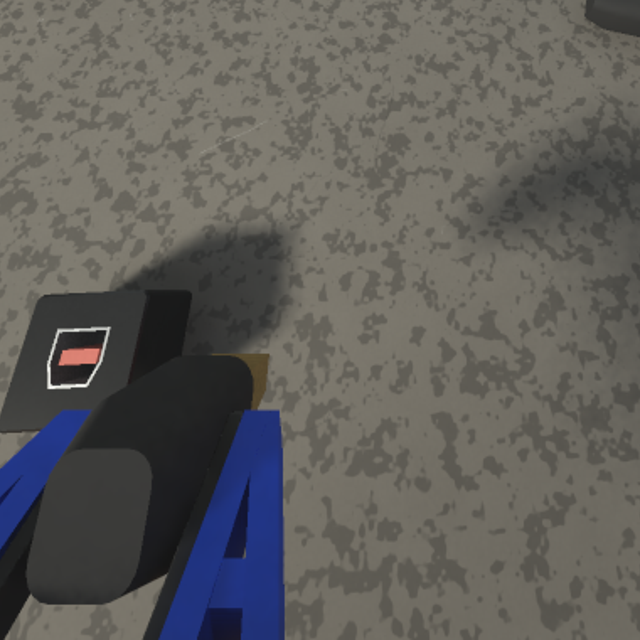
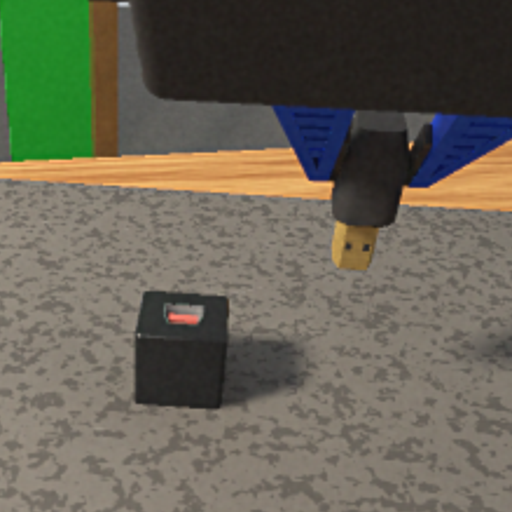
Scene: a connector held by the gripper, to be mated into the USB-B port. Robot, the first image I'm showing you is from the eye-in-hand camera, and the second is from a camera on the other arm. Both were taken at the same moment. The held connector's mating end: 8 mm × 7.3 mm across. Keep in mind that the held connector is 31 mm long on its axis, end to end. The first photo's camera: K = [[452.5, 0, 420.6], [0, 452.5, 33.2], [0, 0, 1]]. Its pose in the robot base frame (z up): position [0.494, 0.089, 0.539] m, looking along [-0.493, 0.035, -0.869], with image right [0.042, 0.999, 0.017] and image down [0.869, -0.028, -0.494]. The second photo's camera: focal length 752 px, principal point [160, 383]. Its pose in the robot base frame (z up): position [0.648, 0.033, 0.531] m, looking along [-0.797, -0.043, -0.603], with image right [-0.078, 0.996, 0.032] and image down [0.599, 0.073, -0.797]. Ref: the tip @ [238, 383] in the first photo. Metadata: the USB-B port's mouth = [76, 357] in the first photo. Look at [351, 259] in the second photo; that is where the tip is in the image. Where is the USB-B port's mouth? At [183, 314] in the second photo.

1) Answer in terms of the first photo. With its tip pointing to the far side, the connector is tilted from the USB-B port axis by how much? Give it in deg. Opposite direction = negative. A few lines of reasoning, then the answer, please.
Tip at [238, 383]
30 mm back along its center line: [95, 518]
If it were straight, that would be at [117, 448]
The difference has a component of 21.5 px to the far side
At about 13.81 px/mm, that's 21.5 / 13.81 = 1.6 mm
Its rear end leans asin(1.6 / 30) = 3° that way, so its tip points to the near side
Answer: -3
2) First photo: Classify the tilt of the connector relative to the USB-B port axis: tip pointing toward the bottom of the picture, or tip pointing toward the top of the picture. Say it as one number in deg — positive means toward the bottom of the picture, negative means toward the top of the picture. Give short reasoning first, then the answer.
Tip at [238, 383]
30 mm back along its center line: [95, 518]
If it were straight, that would be at [117, 448]
The difference has a component of 65.7 px toward the bottom of the picture
At about 16.26 px/mm, that's 65.7 / 16.26 = 4.0 mm
Its rear end leans asin(4.0 / 30) = 8° that way, so its tip points toward the top of the picture
Answer: -8
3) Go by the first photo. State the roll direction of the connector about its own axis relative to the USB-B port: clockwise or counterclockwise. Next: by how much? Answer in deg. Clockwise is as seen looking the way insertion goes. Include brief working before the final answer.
Across its tip, its midline runs from [234, 415] to [242, 352]
Matched to the USB-B port, that would run from [235, 415] to [241, 352]
So it's rolled about 2° clockwise
Answer: 2 deg clockwise
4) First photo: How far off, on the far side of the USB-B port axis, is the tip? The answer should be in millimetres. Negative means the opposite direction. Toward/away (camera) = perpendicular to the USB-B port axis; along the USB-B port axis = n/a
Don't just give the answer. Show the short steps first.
The first photo: tip at [238, 383], USB-B port at [76, 357]
The second photo: tip at [351, 259], USB-B port at [183, 314]
Let g be the gap along the axis, d the offset away from the first photo's camera, and s the offset downward in the first photo
s ≈ 9.8 mm
In the first photo it looks -19.5 mm out along the axis: 0.52 g + 0.85 d - 0.07 s = -19.5
In the second photo it looks 13.2 mm out along the axis: 0.85 g - 0.1 d - 0.52 s = 13.2
Solving: g = 17.7 mm, d = -32.9 mm
Answer: -32.9
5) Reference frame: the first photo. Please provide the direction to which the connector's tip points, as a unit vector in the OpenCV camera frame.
[0.00, 0.36, 0.93]
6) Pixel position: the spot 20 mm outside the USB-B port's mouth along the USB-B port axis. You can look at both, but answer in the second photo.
[188, 233]
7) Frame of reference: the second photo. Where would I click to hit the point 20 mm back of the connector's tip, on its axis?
[370, 172]
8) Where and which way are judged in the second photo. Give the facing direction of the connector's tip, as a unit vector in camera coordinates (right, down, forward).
[0.00, 0.71, 0.71]
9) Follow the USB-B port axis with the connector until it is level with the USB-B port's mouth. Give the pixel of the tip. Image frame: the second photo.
[336, 331]
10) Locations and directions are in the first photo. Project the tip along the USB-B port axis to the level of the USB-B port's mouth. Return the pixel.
[272, 365]
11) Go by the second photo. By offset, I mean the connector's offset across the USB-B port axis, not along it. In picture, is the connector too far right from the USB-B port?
Yes
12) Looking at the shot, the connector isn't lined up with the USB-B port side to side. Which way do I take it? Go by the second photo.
Left
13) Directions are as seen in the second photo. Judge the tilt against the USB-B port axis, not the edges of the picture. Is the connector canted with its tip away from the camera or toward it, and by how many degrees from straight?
Tip away from the camera, 8°
